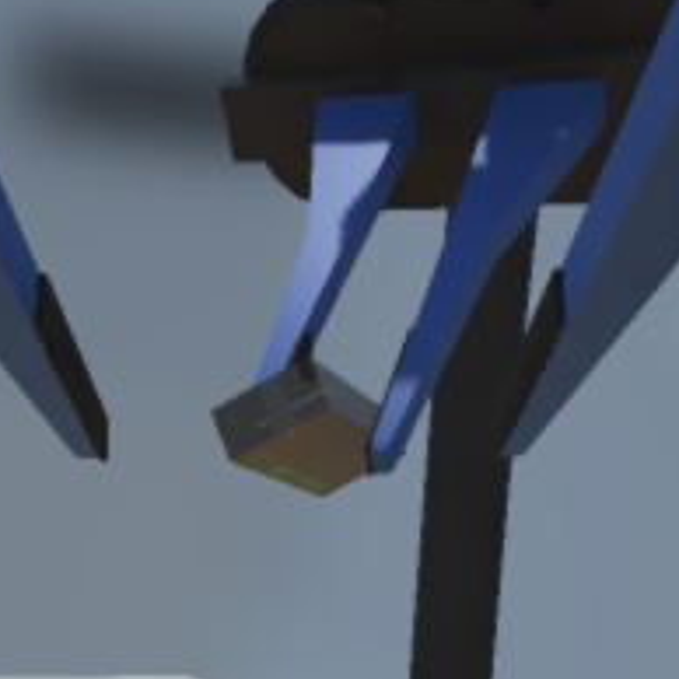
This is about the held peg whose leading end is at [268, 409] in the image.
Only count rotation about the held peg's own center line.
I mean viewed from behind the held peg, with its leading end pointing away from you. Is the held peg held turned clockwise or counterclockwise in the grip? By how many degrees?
Clockwise, 29 degrees

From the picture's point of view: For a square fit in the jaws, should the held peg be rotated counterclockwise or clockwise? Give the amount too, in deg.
Clockwise, 29 degrees
